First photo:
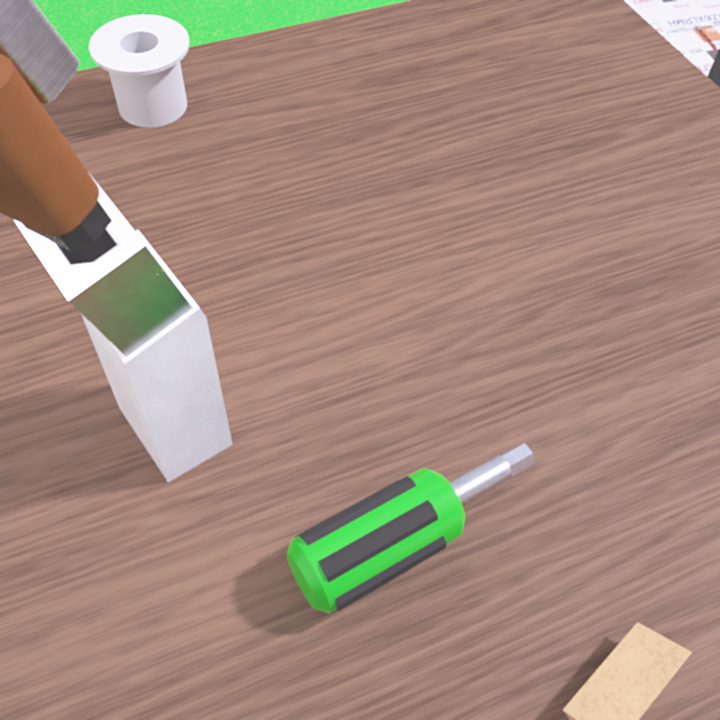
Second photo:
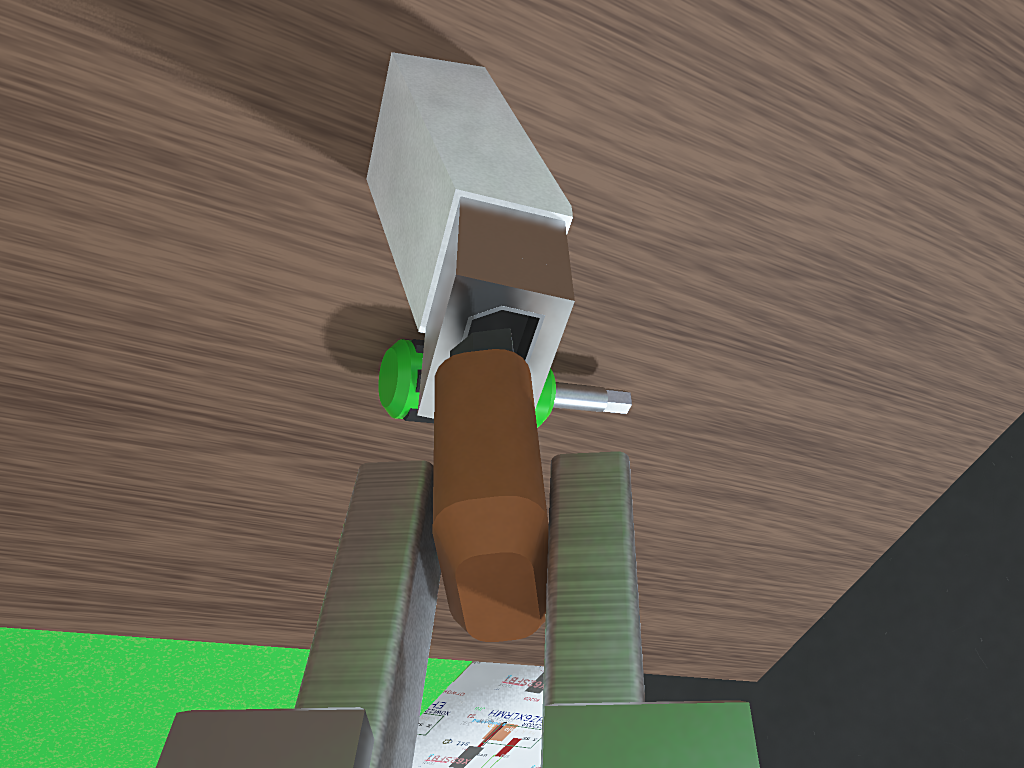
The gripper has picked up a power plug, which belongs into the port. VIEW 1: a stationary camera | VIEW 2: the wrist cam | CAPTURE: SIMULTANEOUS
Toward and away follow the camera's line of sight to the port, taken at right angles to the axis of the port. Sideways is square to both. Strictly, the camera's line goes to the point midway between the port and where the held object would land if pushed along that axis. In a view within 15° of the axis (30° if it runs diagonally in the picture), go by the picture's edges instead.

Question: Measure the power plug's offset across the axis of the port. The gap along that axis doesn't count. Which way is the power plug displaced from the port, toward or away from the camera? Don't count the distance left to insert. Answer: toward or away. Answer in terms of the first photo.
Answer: toward
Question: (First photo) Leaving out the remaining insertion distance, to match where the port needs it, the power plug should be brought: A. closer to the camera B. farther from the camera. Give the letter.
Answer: B
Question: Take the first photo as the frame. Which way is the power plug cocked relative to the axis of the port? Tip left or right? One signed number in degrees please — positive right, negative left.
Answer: -2
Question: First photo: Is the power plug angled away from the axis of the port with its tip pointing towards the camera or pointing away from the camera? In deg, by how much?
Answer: Towards, 1°
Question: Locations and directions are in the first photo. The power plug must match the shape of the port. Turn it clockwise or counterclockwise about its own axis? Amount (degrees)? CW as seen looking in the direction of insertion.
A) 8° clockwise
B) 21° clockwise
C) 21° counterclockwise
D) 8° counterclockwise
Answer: B
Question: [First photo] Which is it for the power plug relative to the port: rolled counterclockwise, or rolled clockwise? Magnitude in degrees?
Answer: Counterclockwise, 21°
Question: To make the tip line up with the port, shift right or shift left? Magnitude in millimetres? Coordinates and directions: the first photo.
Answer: Right, 1.0 mm
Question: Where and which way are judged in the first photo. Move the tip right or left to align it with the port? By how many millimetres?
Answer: Right, 1.0 mm
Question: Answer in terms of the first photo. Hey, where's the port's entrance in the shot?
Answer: x=76, y=230
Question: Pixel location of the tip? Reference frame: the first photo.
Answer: x=64, y=223
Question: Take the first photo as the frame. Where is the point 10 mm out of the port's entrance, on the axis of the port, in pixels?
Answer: x=55, y=206
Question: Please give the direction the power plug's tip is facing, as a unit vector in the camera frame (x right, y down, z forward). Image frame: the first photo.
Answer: [0.17, 0.47, 0.87]
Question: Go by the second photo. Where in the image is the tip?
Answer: x=486, y=380
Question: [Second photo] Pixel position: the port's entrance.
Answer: x=492, y=360
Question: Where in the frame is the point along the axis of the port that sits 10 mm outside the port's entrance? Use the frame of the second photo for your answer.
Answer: x=492, y=393
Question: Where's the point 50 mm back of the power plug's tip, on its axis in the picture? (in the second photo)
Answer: x=498, y=589
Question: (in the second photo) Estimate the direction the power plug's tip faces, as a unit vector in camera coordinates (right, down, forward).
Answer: [-0.05, -0.60, 0.79]
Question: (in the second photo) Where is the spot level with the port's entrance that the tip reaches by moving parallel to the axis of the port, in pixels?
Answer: x=486, y=364
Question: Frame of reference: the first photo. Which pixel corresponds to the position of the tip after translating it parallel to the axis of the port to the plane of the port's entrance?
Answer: x=75, y=235
